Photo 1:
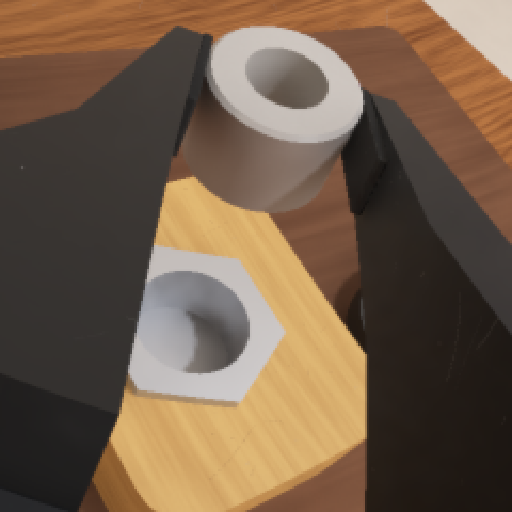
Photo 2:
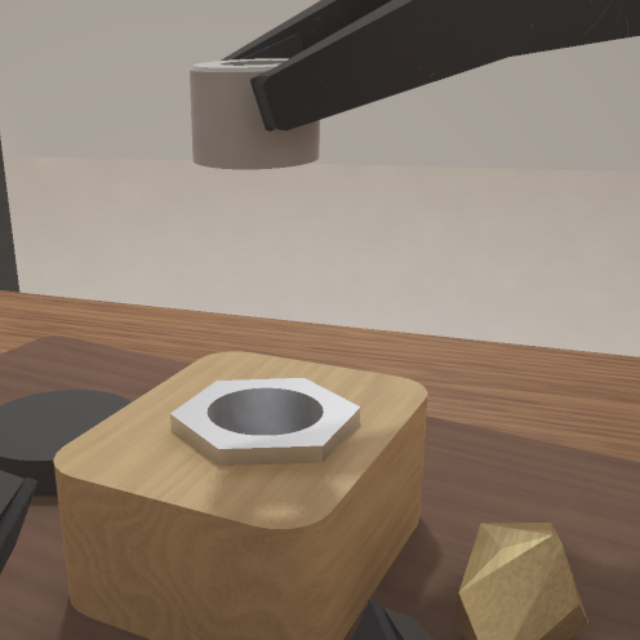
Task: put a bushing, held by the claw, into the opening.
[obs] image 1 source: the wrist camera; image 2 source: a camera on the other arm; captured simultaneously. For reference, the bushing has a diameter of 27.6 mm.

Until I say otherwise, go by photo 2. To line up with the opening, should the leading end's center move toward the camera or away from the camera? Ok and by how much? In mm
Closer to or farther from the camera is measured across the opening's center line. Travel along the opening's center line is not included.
away, 4.0 mm
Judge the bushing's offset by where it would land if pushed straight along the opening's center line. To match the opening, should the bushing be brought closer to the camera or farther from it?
Farther
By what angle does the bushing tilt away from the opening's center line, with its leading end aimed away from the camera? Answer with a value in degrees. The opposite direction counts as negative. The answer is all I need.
+1
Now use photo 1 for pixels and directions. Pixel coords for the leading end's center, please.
[255, 152]
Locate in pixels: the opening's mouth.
[192, 320]
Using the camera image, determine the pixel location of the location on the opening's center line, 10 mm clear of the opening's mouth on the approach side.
[201, 302]
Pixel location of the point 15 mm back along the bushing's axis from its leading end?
[279, 96]
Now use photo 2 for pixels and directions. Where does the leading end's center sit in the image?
[255, 158]
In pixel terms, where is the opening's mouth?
[265, 410]
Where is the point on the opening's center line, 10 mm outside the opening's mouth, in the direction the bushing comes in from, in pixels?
[264, 373]
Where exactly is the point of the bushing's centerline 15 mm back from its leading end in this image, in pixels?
[255, 86]
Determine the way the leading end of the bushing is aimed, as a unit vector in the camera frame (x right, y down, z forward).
[0.04, 0.91, 0.40]
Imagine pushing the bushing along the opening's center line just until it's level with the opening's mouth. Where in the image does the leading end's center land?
[259, 417]
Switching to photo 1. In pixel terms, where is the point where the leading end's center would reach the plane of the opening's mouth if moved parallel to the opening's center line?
[181, 307]
